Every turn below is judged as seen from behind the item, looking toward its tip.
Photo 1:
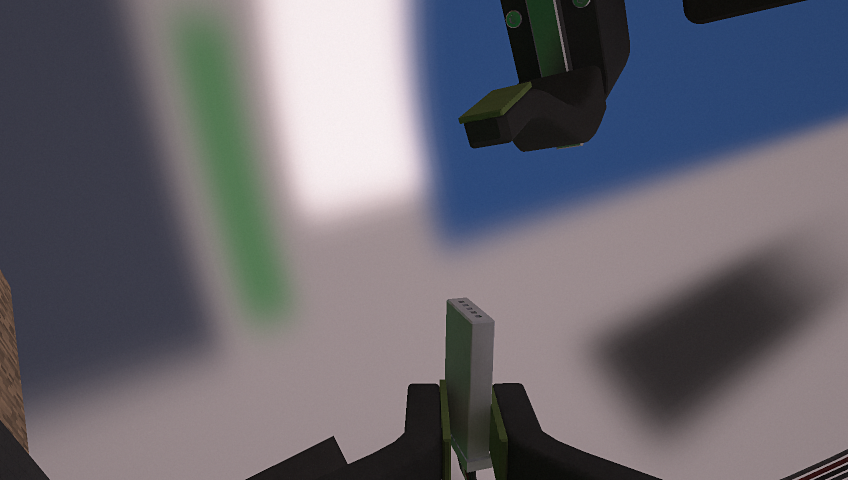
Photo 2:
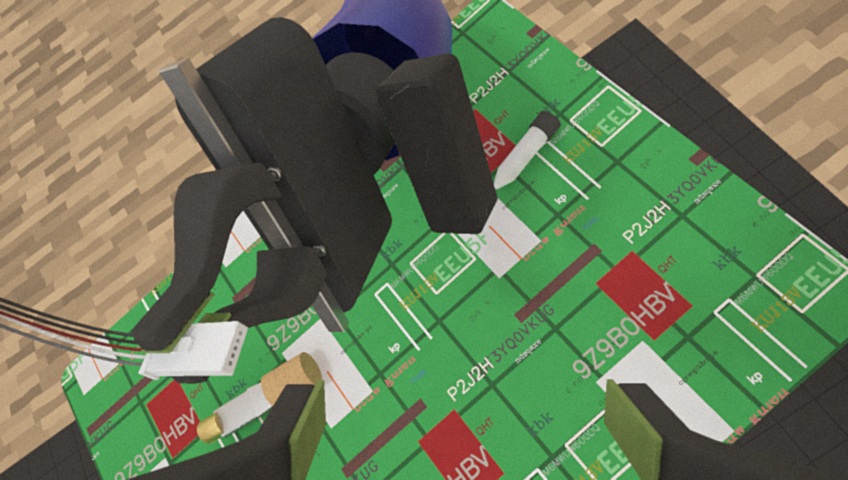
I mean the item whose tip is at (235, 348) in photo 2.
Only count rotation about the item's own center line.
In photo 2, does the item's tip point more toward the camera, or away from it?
toward
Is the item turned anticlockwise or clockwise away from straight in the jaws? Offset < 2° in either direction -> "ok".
clockwise
